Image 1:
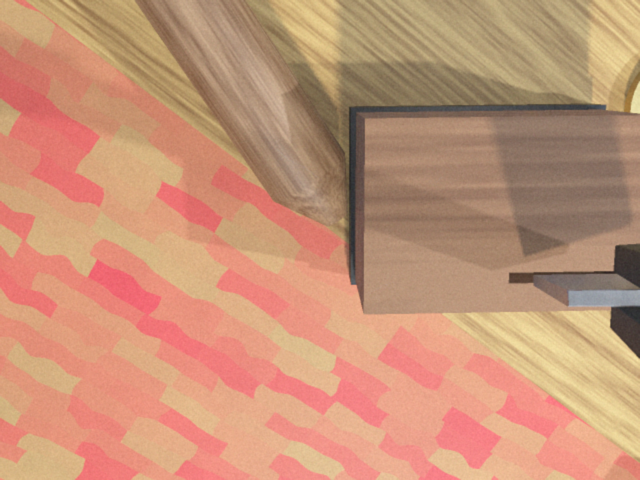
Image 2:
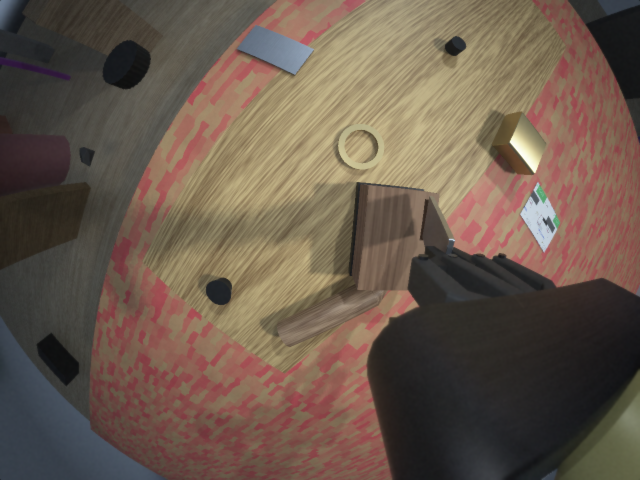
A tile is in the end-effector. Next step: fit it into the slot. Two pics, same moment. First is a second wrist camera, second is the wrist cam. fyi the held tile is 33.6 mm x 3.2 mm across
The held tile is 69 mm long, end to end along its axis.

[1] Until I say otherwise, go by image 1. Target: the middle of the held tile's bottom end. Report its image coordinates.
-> (593,279)
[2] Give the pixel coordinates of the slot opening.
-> (563,277)
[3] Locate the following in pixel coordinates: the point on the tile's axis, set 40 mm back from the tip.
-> (626,288)
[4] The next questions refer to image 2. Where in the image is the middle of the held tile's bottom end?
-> (427,217)
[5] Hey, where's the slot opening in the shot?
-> (424,220)
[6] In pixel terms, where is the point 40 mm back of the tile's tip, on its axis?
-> (436,241)
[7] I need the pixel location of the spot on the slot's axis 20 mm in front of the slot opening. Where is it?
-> (435,225)
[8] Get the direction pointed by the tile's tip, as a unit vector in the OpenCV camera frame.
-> [0.25, -0.46, 0.85]
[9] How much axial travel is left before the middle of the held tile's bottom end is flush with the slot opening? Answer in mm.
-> 11.4 mm
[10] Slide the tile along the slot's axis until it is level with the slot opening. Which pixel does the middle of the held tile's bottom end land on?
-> (421,214)
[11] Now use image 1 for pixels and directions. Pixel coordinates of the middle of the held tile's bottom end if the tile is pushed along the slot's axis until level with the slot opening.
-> (577,268)
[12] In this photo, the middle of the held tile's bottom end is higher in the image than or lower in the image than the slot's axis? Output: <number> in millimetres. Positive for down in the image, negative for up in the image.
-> -2.9
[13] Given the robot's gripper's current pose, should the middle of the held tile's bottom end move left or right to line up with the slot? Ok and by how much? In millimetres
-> left, 4.2 mm
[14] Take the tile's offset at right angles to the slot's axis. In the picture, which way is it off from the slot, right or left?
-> right
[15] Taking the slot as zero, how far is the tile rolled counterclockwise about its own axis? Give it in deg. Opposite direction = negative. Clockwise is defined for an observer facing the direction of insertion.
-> +3
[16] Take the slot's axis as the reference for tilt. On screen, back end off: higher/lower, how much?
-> Higher, 15°
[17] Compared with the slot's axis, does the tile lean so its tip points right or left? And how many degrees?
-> right, 15°
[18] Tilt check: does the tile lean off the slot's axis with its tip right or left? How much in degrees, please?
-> right, 15°
